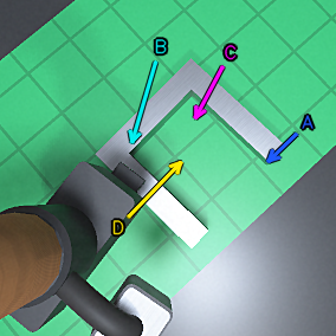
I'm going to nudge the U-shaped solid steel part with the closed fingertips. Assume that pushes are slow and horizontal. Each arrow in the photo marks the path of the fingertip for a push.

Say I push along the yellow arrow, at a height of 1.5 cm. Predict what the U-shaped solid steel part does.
It slides, and turns counterclockwise by about 10° (seen from above).
